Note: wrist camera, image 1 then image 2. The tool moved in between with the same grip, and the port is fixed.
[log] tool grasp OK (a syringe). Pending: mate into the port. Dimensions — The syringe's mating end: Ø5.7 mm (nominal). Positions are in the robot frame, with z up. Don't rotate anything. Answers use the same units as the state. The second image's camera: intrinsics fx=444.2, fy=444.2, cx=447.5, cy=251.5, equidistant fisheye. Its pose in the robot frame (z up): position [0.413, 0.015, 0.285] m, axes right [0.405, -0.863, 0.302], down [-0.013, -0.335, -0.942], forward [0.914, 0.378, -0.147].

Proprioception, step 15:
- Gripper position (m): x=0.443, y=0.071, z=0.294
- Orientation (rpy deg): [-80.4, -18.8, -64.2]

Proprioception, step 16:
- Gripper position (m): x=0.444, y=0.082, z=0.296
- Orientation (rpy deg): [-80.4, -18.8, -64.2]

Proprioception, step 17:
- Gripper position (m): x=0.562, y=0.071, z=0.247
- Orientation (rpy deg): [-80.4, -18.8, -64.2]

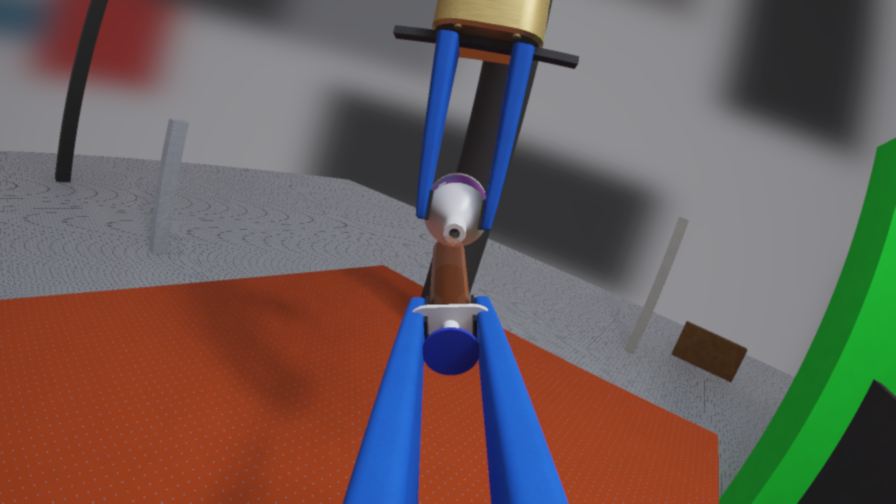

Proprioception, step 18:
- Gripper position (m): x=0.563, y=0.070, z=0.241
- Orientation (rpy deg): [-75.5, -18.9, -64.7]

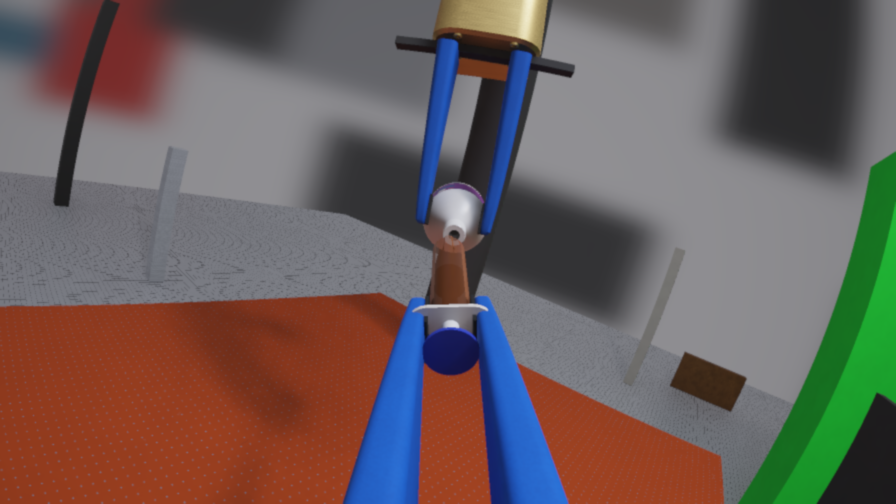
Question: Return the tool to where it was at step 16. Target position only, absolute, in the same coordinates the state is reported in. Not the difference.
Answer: x=0.444, y=0.082, z=0.296
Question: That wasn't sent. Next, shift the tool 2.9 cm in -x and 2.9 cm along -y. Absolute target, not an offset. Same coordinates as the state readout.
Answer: x=0.534, y=0.041, z=0.241
